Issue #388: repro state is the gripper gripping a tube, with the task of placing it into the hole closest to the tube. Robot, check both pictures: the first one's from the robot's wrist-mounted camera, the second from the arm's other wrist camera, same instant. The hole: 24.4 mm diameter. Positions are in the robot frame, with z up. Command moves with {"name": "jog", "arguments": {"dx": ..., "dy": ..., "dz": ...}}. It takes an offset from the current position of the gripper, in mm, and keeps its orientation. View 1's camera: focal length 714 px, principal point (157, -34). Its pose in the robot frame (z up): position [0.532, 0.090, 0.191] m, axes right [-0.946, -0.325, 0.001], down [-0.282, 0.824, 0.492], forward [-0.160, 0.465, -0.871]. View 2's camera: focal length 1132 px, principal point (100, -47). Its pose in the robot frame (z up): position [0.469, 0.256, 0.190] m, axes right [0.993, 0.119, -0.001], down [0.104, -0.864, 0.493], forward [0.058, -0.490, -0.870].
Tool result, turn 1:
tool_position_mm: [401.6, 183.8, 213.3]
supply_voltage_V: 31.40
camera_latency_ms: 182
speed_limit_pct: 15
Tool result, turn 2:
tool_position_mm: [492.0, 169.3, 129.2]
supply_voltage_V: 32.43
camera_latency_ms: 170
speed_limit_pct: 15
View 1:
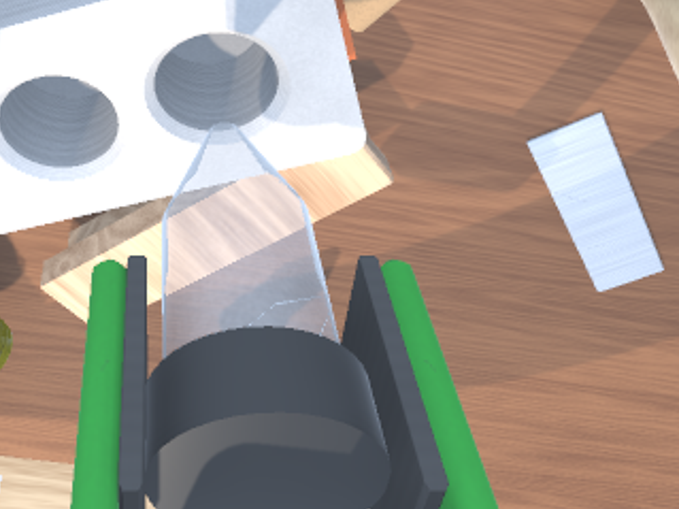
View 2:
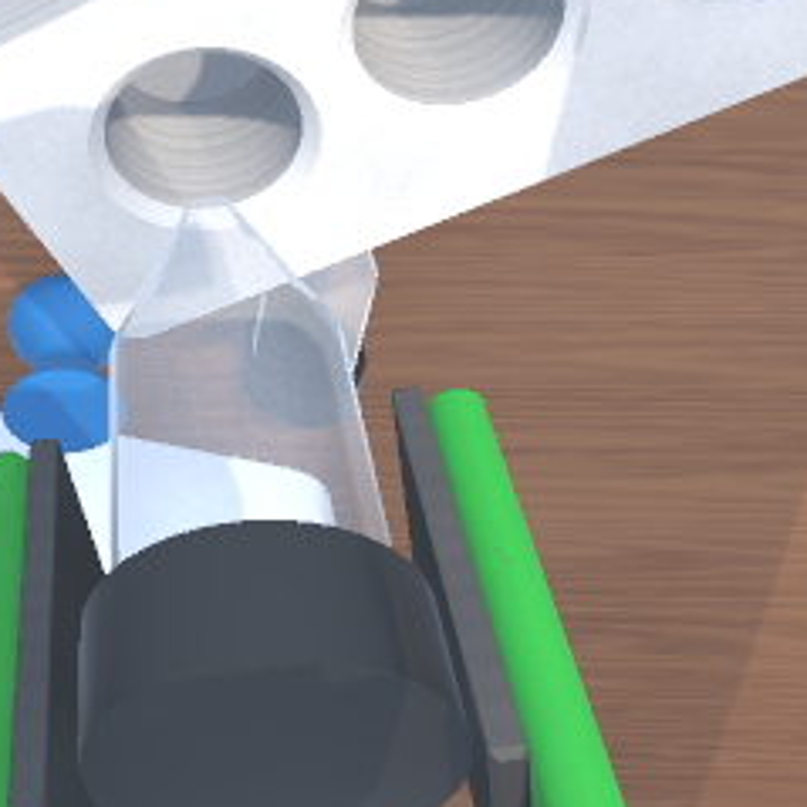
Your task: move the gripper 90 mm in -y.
{"name": "jog", "arguments": {"dx": 0.0, "dy": -90.0, "dz": 0.0}}
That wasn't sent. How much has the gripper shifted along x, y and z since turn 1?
[90.4, -14.5, -84.1]
